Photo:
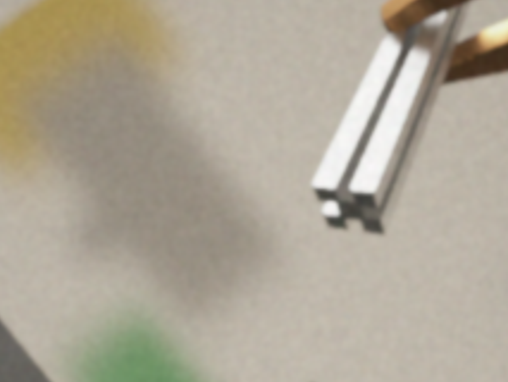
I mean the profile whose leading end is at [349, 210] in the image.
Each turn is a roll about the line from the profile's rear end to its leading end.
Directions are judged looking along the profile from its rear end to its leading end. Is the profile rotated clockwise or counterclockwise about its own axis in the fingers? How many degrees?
counterclockwise, 13 deg
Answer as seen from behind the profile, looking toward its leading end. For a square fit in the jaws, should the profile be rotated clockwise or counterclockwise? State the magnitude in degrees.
clockwise, 13 deg
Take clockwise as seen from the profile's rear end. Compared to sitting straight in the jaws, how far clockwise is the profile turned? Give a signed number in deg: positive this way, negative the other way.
-13
